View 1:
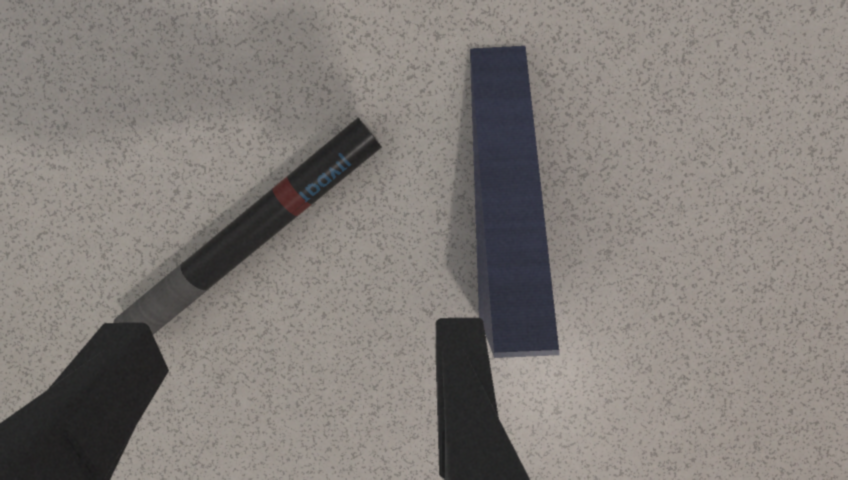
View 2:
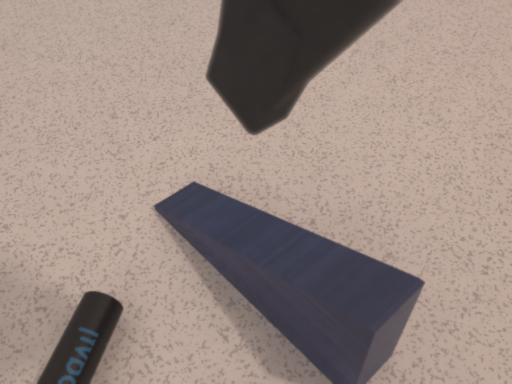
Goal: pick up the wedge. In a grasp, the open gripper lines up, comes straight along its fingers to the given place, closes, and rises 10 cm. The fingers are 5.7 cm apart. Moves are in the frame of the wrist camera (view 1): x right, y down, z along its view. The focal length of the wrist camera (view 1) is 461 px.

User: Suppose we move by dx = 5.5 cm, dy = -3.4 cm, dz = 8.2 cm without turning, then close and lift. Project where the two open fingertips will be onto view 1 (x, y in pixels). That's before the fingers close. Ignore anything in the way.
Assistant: (425, 210) and (574, 207)

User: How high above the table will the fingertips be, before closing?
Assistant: 3.0 cm

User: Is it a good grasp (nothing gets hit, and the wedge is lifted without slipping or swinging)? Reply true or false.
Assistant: true

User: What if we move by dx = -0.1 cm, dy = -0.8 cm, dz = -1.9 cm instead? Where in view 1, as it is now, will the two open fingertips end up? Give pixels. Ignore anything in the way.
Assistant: (88, 327) and (429, 322)

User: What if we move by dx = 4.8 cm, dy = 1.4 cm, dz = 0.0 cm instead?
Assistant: (392, 415) and (668, 411)

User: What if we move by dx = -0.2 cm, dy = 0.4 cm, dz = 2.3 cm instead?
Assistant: (203, 341) and (425, 338)
